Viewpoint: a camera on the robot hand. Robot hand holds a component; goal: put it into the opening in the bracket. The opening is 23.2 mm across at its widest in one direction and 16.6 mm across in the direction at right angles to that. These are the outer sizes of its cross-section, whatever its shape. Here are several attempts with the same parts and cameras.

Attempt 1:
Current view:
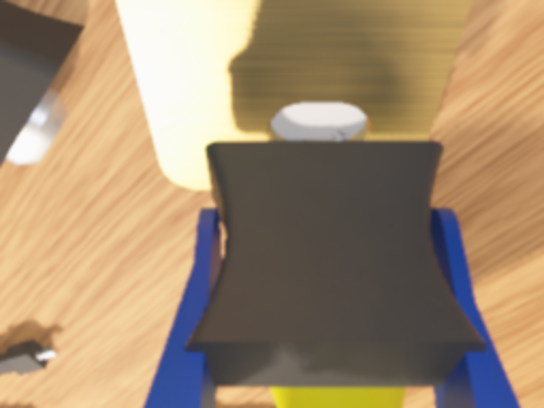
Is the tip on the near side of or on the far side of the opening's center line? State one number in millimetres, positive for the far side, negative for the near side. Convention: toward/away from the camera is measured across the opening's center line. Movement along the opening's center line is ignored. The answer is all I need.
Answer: 0.0

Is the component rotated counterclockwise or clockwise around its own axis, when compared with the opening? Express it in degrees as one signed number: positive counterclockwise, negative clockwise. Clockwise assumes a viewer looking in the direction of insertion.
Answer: 0

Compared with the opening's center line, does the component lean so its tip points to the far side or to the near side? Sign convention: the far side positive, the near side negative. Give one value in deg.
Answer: 0

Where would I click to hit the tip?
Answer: x=320, y=154

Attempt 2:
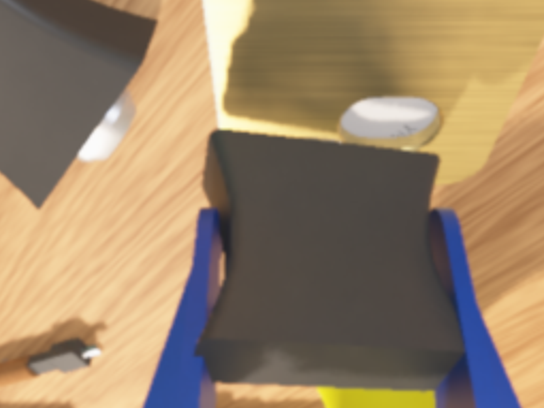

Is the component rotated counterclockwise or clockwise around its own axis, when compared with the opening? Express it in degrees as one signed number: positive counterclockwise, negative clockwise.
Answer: -11

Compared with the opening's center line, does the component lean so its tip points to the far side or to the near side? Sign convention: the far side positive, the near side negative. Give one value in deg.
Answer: -1

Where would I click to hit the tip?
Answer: x=316, y=152

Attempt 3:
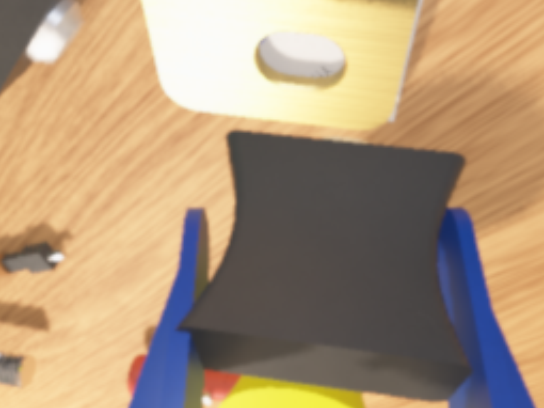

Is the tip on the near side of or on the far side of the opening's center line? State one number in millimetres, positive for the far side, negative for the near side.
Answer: -1.3

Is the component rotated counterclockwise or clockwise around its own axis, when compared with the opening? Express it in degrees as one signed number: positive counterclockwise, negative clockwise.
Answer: 0

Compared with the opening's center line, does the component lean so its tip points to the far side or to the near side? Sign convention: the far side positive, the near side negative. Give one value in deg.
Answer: -2

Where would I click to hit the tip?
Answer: x=342, y=152

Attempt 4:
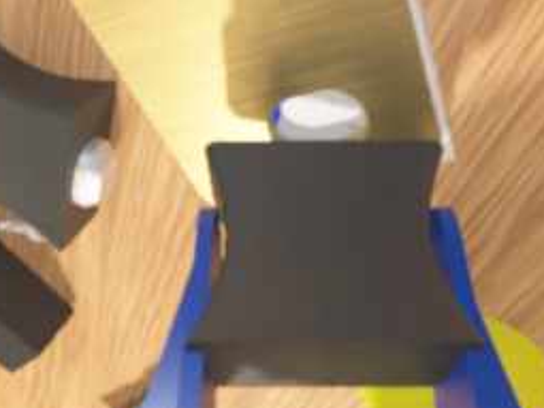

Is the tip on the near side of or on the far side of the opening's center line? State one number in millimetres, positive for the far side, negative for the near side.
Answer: +2.1

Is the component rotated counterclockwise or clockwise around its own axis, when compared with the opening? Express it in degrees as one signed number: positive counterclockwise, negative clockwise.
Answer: -24

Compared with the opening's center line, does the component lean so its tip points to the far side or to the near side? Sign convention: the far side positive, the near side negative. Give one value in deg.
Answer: -6

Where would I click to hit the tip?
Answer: x=320, y=154

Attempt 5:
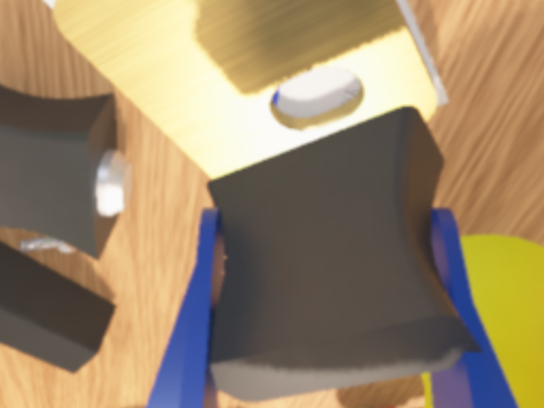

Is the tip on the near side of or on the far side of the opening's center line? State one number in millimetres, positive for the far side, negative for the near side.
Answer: -0.2

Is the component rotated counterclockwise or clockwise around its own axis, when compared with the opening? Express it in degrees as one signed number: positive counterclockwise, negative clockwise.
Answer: 0

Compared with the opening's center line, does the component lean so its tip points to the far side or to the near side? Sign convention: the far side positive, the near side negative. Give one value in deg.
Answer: 0

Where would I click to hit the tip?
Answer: x=320, y=154

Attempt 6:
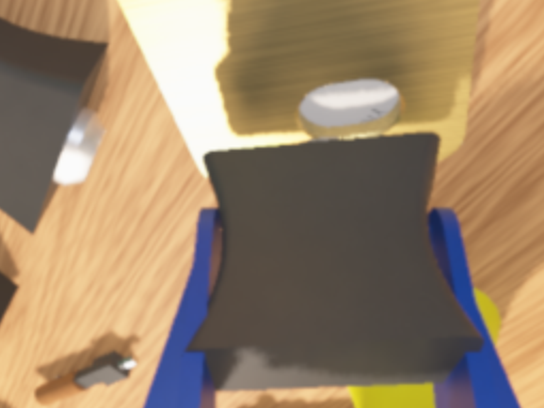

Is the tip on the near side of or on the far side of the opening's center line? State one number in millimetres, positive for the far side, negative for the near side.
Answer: +4.8

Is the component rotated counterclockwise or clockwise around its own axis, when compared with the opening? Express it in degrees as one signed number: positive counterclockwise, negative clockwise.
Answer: -4

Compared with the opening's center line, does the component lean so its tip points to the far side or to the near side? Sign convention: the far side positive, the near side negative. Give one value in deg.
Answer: 0

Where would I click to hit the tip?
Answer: x=319, y=153

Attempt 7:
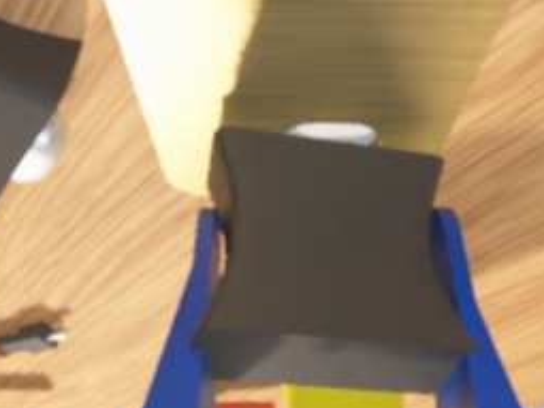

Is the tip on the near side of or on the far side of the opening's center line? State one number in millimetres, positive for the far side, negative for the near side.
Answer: +0.6

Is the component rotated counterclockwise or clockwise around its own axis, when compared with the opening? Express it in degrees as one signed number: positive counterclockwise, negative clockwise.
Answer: -11

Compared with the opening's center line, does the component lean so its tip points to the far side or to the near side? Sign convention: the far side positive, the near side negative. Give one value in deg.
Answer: +9

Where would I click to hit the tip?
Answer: x=321, y=154

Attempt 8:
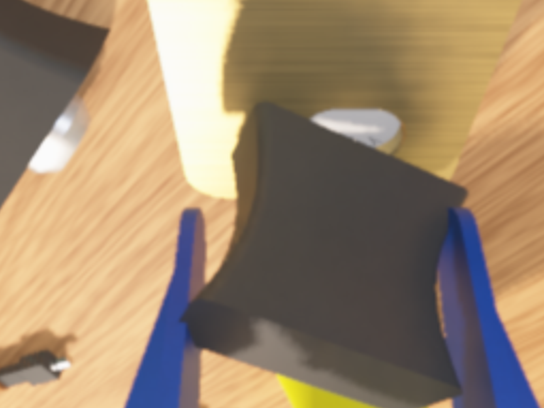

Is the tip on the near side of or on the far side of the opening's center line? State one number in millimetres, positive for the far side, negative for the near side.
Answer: +2.2

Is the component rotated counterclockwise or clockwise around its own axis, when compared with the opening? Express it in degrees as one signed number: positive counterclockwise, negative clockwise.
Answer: -21

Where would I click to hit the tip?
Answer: x=350, y=154
